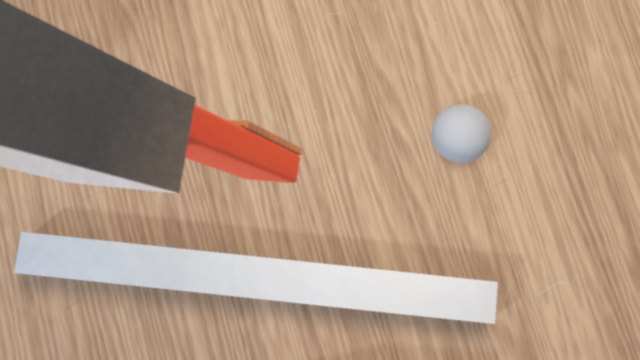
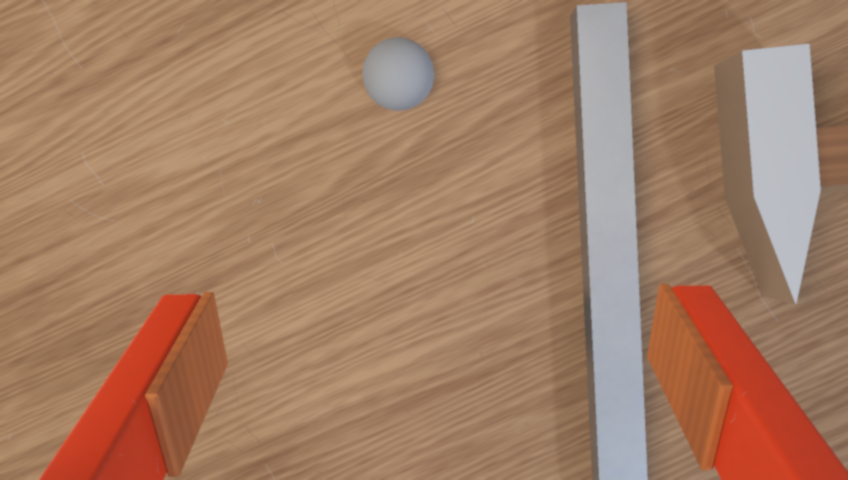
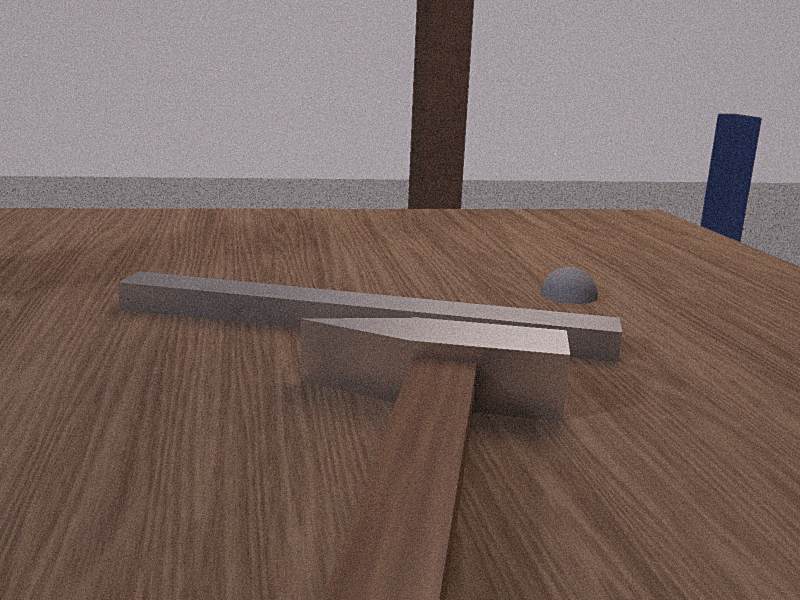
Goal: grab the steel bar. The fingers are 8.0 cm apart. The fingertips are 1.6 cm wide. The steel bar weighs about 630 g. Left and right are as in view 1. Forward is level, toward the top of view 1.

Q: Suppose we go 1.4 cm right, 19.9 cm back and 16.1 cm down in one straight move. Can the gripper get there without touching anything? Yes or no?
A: No
